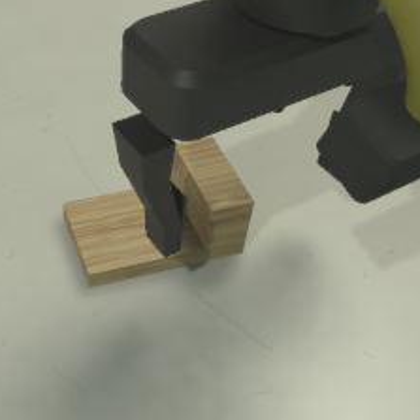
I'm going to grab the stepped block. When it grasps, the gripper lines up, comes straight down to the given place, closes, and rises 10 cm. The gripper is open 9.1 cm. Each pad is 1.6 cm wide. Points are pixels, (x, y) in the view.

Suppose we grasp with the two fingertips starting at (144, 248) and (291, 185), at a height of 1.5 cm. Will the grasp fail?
No
